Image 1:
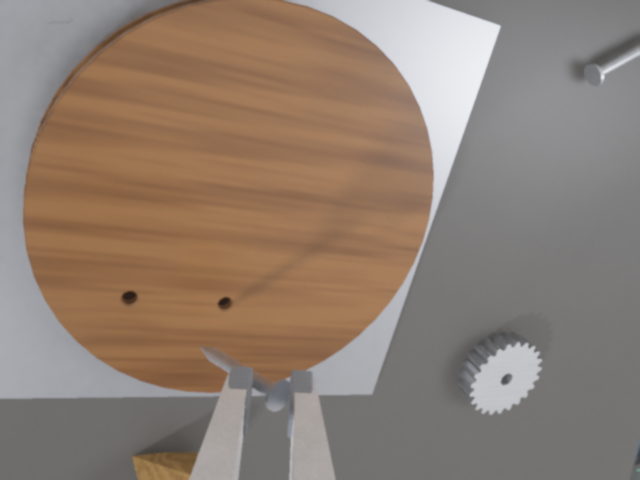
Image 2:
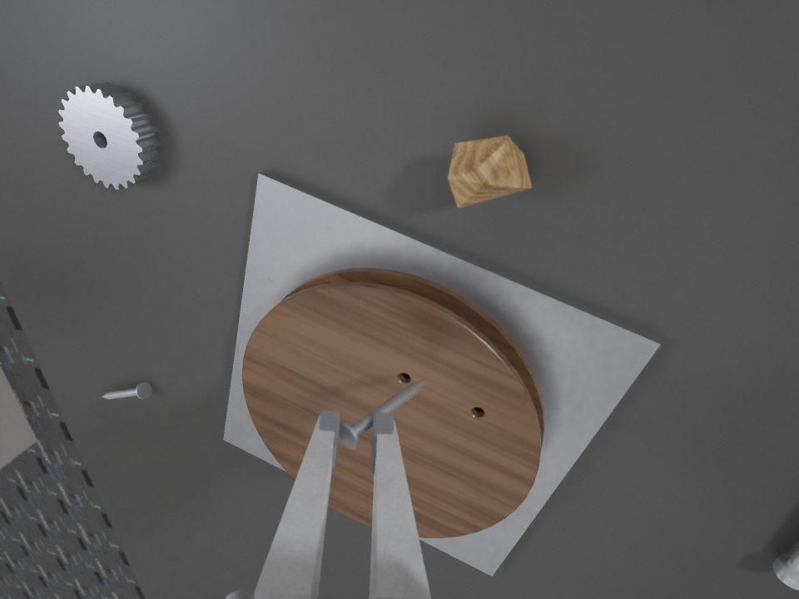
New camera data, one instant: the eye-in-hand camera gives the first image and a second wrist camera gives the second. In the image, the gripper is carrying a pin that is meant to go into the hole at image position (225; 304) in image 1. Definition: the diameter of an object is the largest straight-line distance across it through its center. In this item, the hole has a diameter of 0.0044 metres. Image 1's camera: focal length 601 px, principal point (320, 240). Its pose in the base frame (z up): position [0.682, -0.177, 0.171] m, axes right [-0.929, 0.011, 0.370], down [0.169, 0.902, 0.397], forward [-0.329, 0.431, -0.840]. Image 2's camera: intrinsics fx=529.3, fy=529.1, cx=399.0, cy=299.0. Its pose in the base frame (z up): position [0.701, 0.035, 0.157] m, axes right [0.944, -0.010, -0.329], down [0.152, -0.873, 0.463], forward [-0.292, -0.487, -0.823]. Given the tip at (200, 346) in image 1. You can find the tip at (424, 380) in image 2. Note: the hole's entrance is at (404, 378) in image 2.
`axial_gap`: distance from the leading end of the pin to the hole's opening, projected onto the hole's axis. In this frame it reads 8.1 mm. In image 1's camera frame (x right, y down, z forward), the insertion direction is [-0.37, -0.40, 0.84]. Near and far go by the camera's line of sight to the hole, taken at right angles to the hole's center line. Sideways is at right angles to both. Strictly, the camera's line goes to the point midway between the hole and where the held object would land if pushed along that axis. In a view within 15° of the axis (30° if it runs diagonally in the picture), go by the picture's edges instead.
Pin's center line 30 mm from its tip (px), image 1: (269, 389)
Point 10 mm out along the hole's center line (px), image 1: (233, 321)
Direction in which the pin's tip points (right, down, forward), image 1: [-0.72, -0.25, 0.64]
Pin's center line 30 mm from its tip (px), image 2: (357, 429)
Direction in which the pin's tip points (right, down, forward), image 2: [0.69, -0.39, 0.61]
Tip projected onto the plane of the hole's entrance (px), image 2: (431, 366)
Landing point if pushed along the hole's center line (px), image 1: (195, 332)
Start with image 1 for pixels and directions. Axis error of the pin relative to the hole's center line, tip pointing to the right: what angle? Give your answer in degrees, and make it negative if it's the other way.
-24.6
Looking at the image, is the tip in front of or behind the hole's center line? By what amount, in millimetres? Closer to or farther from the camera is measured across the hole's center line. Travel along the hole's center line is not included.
Behind, 5 mm
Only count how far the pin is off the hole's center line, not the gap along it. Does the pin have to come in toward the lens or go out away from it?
in
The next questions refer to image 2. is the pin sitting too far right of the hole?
yes
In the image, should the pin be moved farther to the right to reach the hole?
No
